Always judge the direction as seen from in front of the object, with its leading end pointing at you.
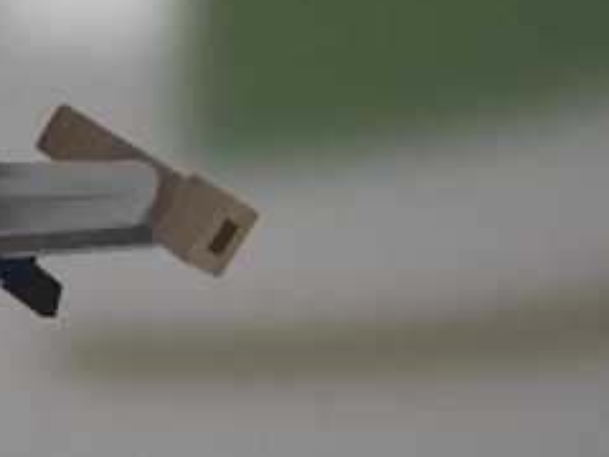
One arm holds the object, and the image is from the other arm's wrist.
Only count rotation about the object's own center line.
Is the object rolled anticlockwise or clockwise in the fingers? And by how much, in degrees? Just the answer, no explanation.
Anticlockwise, 11°

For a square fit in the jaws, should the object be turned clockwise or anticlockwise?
Clockwise
